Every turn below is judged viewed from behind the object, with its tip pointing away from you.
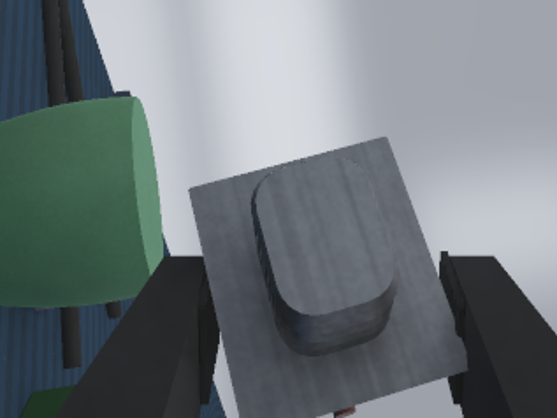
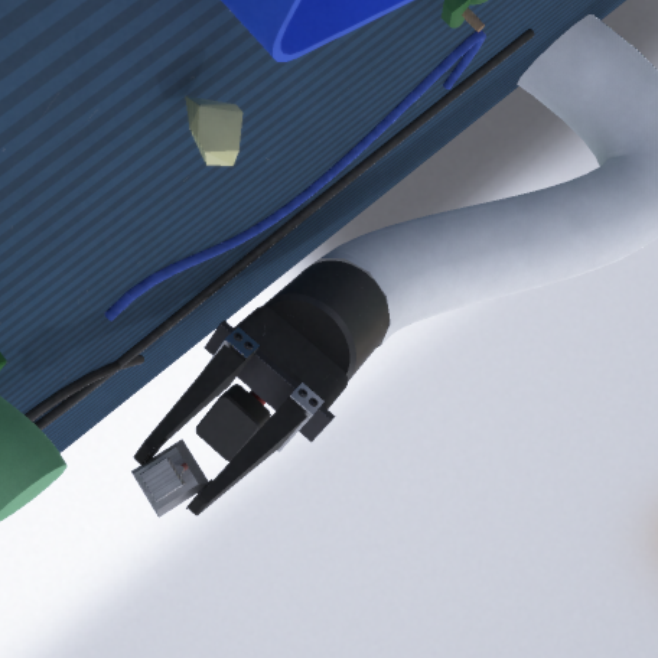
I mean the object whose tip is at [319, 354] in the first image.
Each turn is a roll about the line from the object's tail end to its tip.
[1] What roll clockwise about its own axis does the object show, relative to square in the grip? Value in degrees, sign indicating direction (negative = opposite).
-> -16
